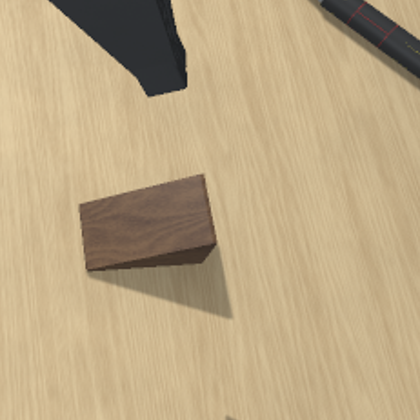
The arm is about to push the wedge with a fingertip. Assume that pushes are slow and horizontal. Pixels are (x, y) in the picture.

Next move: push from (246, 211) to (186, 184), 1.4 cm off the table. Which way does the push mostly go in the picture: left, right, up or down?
left

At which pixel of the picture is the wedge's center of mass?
(158, 226)

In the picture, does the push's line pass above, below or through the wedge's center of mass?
Above it

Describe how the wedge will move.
It slides, and turns counterclockwise by about 30° (seen from above).
